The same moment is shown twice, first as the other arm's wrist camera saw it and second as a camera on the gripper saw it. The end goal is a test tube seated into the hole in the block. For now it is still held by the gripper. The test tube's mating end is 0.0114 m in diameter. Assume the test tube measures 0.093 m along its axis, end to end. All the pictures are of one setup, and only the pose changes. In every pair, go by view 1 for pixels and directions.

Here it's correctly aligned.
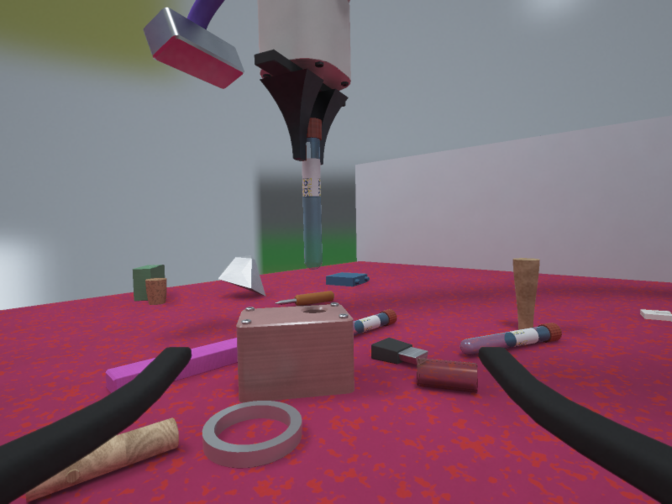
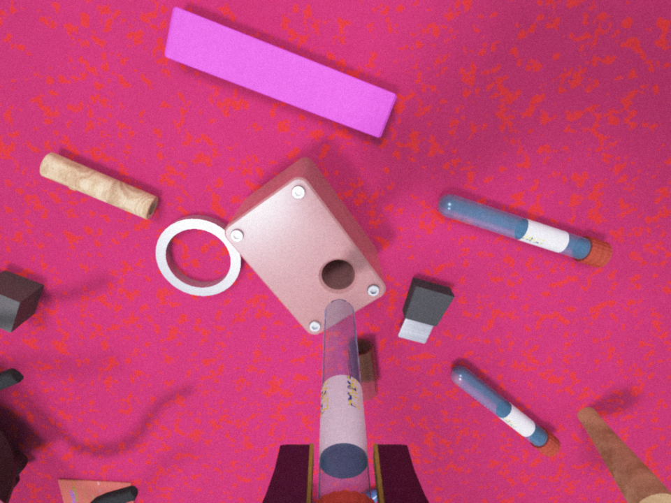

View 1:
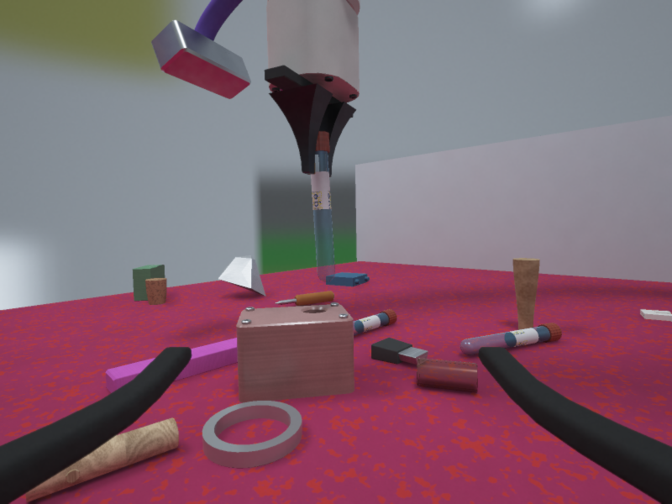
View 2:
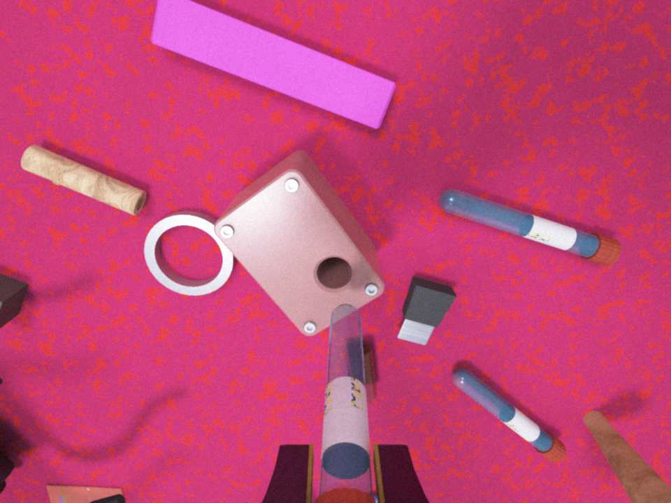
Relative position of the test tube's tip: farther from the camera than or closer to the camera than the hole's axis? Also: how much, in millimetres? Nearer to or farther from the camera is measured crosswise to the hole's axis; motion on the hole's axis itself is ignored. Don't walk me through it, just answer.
farther, 0.4 mm
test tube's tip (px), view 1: (326, 281)
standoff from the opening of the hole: 17.9 mm

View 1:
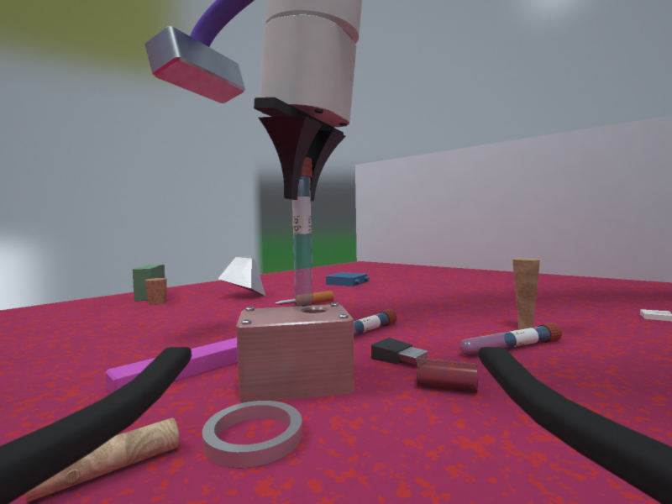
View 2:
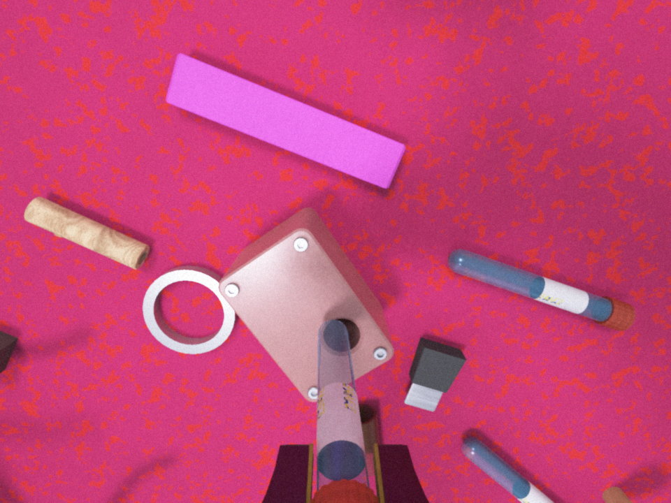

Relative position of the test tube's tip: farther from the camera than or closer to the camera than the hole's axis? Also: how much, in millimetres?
closer, 0.7 mm
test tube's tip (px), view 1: (304, 306)
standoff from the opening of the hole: 2.8 mm

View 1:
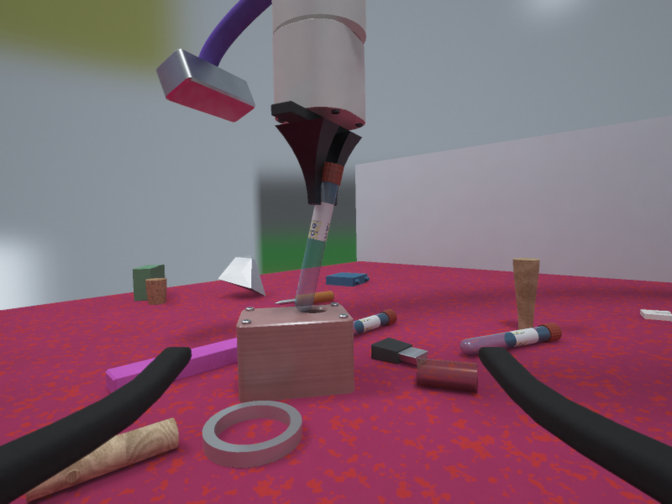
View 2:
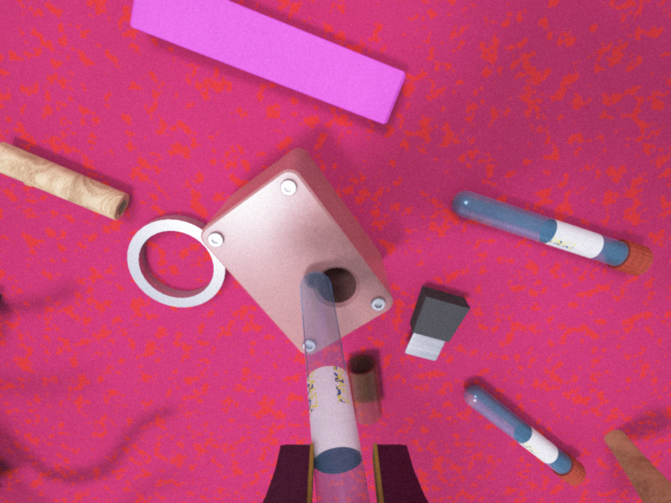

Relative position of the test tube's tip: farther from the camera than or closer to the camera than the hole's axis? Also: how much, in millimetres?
closer, 5.0 mm
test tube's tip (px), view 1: (301, 311)
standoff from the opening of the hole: 0.4 mm
